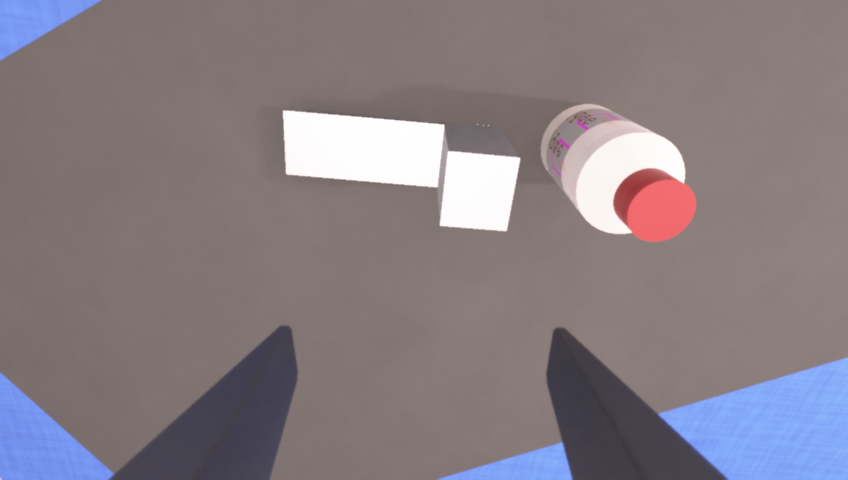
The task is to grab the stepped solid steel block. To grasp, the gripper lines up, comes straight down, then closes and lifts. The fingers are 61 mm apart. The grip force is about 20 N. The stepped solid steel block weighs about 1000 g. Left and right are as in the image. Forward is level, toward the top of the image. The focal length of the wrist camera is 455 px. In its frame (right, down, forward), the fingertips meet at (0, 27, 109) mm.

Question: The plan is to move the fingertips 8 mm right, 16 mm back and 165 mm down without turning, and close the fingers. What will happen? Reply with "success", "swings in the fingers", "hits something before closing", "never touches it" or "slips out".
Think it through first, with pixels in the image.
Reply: Open fingertips: (385, 184) and (490, 185)
Their height above the table: 33 mm
Way in: a finger hits the stepped solid steel block at (503, 198).
Answer: hits something before closing
